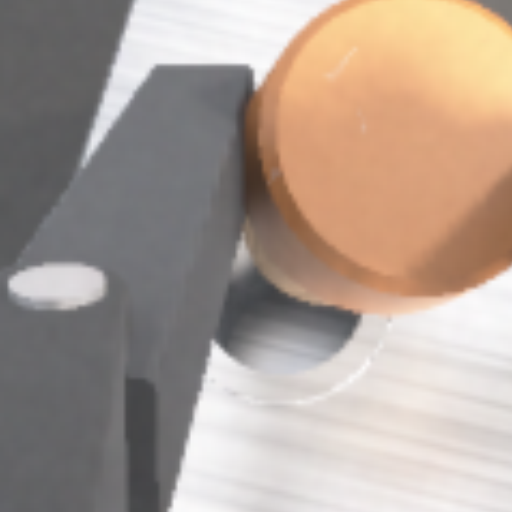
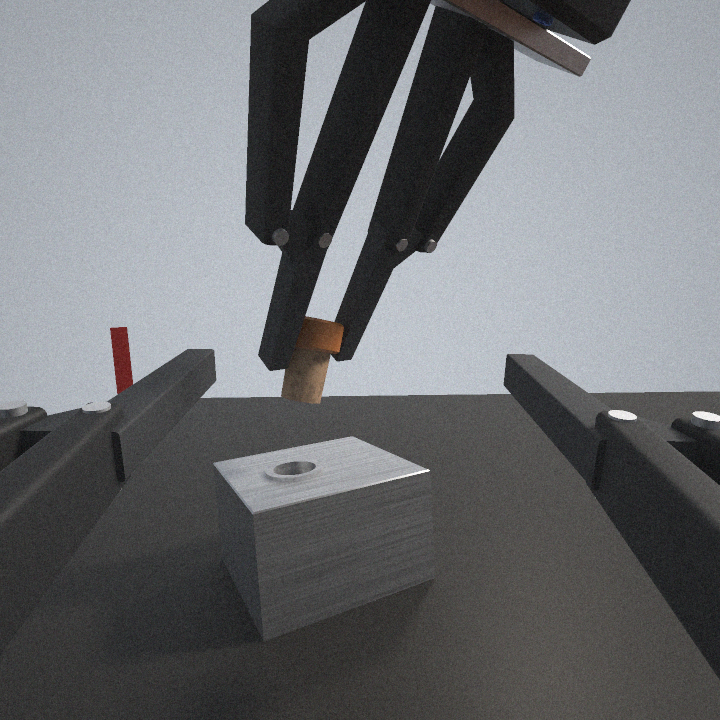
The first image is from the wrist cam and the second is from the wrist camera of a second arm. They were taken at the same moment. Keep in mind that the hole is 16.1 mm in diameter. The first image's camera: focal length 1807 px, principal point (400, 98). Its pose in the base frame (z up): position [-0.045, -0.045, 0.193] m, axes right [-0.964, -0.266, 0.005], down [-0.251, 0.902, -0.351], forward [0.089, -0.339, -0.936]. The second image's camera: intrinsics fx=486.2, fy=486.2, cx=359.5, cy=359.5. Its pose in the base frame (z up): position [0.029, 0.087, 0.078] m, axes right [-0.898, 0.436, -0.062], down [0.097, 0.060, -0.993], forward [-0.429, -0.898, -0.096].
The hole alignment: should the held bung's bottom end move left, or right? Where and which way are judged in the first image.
left

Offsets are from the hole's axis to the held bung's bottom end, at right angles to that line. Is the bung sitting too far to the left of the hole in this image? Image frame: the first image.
No

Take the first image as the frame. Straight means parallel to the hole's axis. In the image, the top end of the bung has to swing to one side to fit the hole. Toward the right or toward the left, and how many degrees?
Toward the left, 14°

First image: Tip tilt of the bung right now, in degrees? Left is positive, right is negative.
+14°

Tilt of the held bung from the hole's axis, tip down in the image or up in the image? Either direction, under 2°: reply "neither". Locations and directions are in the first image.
up
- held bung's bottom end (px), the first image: (327, 216)
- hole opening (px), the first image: (282, 292)
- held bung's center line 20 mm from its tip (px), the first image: (383, 167)
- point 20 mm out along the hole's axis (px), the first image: (270, 235)
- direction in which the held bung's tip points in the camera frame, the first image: [-0.24, 0.24, 0.94]
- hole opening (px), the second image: (294, 467)
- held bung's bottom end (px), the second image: (300, 399)
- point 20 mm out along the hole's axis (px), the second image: (290, 415)
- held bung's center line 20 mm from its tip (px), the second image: (310, 347)
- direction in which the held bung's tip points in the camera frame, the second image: [-0.19, 0.98, 0.01]
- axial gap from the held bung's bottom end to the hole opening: 25.1 mm
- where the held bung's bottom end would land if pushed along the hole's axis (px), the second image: (305, 464)
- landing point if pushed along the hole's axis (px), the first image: (335, 291)
